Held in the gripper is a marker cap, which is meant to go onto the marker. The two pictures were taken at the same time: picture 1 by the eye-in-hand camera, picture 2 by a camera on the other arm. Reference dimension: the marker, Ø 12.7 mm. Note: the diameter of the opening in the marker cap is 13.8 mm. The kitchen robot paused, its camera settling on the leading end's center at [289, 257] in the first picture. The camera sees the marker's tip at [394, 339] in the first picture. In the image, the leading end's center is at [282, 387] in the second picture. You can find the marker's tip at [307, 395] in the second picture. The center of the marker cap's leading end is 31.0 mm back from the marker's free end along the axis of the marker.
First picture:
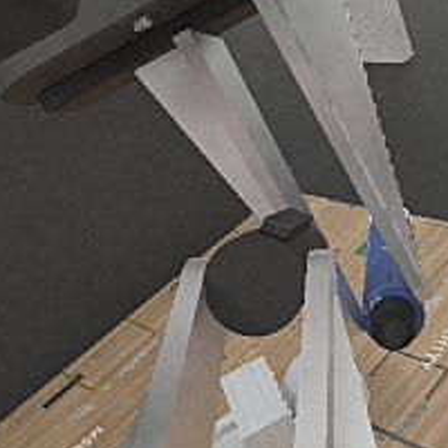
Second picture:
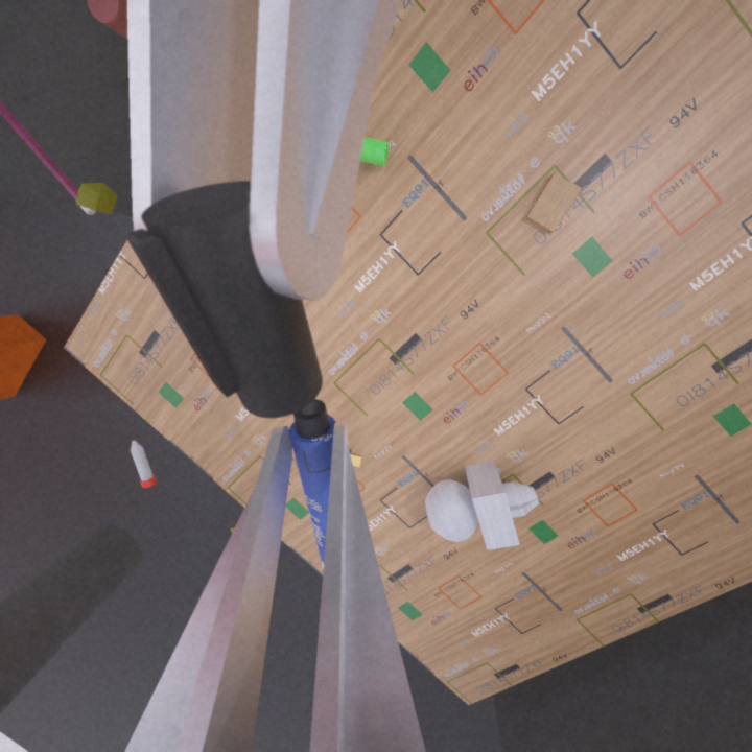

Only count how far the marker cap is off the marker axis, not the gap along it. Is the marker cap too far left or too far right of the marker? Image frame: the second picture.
left
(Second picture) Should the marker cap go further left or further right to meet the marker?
right
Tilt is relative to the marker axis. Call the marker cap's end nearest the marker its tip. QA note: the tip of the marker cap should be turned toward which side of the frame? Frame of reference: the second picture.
Left
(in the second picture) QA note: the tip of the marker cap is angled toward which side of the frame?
Right
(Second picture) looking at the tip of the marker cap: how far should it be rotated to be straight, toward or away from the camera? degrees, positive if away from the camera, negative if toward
-9°
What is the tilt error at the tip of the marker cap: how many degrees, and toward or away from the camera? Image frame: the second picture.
9° away from the camera
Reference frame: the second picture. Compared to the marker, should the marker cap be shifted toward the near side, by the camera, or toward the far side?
Toward the far side, 37.6 mm.
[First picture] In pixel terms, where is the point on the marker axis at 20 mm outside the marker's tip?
[395, 376]
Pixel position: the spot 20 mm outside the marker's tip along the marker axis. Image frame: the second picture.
[297, 344]
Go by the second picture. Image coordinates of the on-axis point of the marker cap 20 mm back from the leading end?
[247, 297]
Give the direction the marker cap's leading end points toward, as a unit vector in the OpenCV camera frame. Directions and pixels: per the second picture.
[0.09, 0.70, 0.71]
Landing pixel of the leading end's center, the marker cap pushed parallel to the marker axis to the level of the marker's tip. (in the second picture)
[306, 487]
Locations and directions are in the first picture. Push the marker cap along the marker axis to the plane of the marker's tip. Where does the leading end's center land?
[306, 218]
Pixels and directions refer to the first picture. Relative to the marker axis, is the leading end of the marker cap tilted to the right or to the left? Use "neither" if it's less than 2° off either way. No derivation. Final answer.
right
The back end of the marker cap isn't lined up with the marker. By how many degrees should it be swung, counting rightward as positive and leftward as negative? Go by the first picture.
+3°
